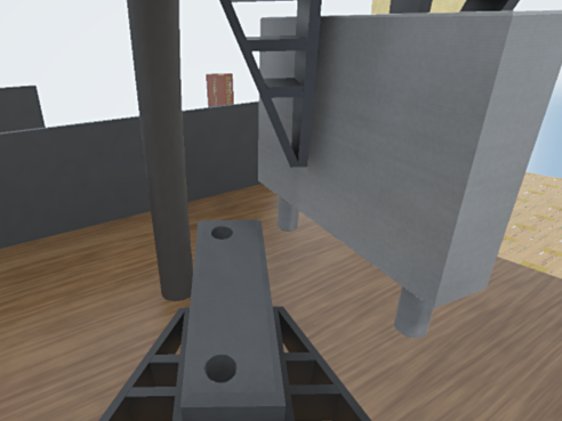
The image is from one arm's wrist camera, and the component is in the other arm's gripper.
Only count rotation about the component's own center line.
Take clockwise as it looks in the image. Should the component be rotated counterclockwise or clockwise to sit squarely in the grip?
Clockwise

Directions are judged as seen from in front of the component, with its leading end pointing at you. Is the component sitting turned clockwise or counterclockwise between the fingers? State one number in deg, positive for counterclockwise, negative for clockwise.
-23.0
